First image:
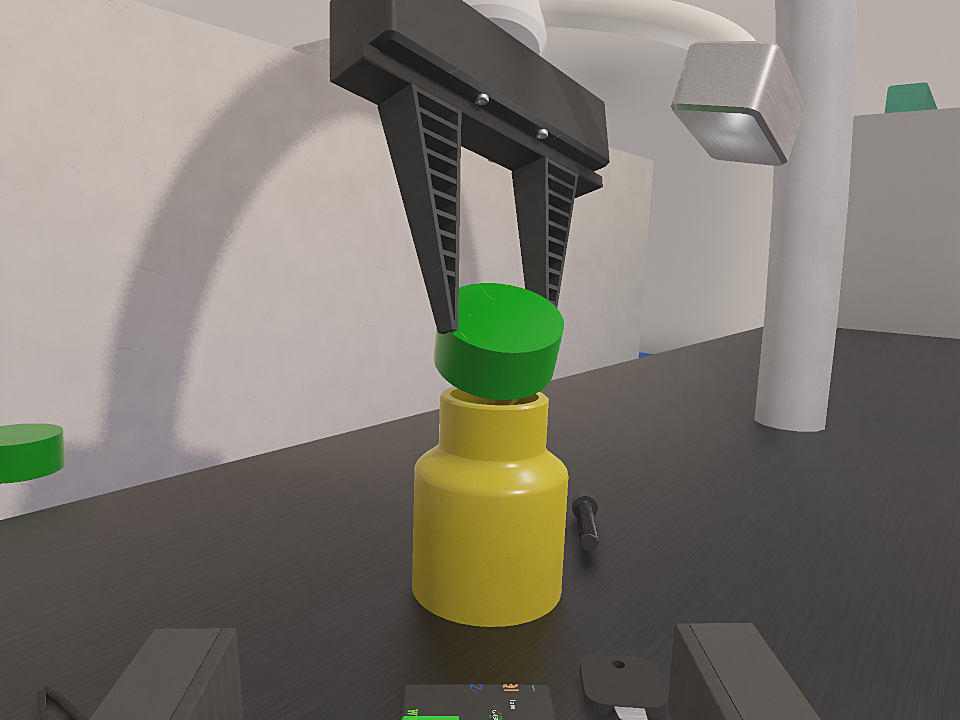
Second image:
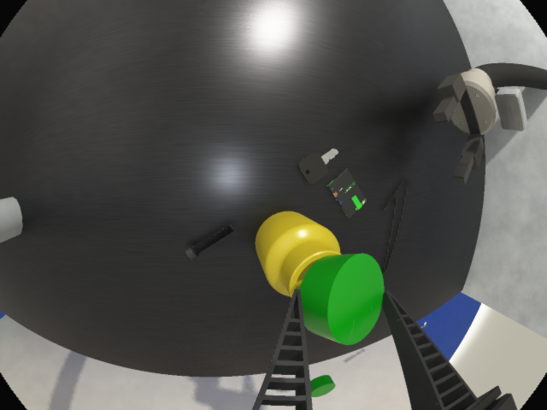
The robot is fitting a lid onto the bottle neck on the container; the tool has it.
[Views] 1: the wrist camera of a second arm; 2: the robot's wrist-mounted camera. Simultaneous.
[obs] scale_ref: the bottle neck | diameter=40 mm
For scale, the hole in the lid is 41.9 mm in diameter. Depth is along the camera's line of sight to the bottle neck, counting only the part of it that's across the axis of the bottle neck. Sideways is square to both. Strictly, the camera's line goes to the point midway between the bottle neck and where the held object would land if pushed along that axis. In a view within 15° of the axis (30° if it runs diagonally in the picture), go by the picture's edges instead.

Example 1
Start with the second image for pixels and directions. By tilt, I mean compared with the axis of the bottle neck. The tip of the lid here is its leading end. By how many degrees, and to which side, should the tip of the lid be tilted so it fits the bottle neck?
27° to the right
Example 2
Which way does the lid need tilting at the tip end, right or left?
Right
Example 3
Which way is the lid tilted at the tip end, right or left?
Left
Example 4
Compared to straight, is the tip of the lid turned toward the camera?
No
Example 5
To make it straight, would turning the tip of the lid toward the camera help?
Yes
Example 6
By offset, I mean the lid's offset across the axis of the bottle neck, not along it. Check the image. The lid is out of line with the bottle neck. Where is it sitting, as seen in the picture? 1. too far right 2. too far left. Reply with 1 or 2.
2
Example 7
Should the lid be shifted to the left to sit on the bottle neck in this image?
No
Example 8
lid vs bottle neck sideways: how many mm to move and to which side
1.2 mm, right
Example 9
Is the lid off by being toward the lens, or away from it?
Away from the lens, 0.6 mm.
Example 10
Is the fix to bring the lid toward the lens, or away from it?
Toward the lens, 0.6 mm.
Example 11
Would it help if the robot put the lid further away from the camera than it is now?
No
